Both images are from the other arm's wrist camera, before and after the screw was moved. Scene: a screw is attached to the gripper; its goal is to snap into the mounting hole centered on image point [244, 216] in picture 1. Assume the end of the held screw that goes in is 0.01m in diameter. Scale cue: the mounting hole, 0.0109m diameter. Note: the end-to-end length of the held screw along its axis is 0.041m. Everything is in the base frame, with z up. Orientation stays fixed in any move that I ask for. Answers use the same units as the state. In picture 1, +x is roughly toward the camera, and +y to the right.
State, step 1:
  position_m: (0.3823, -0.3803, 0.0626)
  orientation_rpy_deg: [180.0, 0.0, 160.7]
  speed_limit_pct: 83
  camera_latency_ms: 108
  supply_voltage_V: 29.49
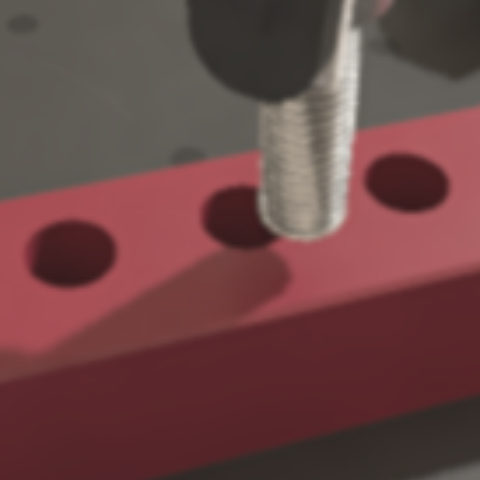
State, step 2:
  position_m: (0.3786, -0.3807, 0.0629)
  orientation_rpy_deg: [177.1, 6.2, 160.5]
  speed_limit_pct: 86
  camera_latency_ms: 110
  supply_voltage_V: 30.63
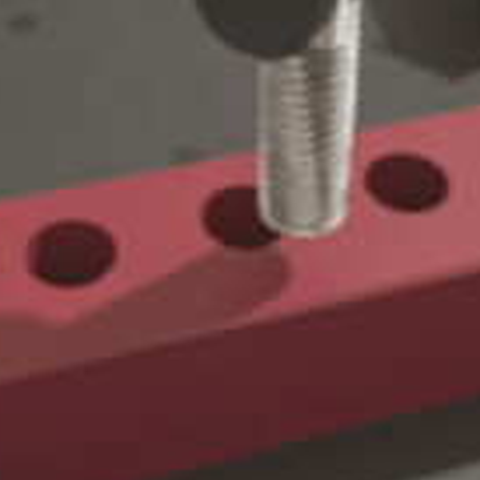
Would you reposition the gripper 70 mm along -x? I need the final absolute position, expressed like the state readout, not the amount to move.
(0.3086, -0.3807, 0.0629)

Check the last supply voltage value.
30.63 V
